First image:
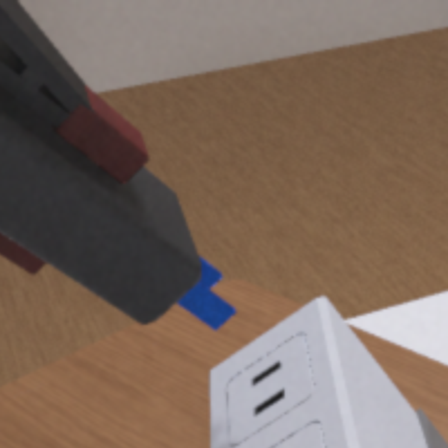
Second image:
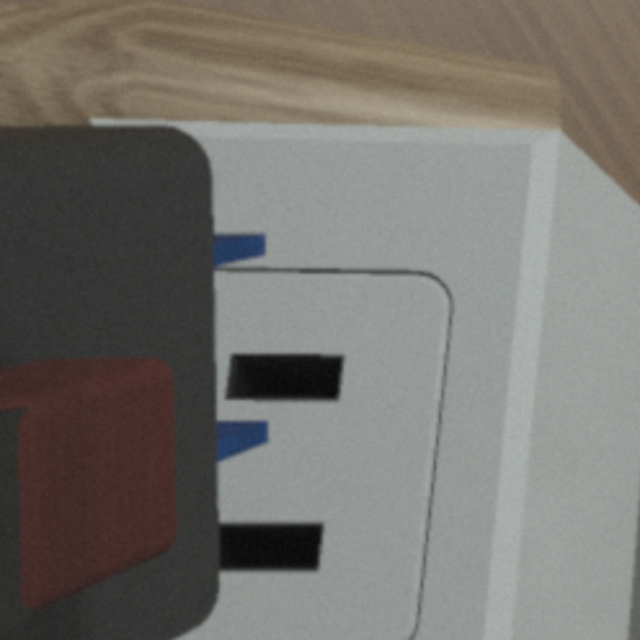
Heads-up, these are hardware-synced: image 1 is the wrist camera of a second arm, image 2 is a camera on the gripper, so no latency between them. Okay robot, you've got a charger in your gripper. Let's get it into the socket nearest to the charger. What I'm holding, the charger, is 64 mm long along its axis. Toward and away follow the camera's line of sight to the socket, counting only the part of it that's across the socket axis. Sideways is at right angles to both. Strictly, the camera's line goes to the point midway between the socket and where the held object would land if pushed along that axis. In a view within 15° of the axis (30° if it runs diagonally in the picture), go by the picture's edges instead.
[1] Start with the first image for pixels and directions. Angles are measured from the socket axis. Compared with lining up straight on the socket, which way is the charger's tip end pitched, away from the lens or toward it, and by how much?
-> Away from the lens, 13.5°
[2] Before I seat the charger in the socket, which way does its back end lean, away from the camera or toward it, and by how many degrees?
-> Toward the camera, by 13.5 degrees.
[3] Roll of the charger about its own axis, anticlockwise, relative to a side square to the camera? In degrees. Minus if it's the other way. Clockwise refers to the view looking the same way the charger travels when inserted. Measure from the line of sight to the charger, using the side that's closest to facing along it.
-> -20.9
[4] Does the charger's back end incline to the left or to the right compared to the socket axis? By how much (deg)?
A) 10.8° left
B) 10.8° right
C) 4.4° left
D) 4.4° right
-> A
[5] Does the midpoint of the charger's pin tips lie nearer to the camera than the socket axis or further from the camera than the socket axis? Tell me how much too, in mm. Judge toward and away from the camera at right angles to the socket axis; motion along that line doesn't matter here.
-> 6 mm further
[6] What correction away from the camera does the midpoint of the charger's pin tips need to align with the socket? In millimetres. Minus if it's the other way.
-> -6
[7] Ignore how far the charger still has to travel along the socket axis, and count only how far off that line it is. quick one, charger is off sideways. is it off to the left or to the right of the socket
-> to the right
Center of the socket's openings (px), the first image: (267, 387)
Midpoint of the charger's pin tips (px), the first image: (219, 302)
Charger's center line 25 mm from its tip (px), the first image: (130, 236)
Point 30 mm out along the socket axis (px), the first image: (178, 288)
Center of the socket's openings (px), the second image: (274, 461)
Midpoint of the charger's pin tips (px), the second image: (224, 337)
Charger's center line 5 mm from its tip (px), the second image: (184, 348)
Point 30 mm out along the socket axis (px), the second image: (100, 425)
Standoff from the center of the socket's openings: 20 mm
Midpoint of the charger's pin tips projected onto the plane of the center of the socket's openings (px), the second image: (324, 371)
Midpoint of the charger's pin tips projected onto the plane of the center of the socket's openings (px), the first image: (275, 366)
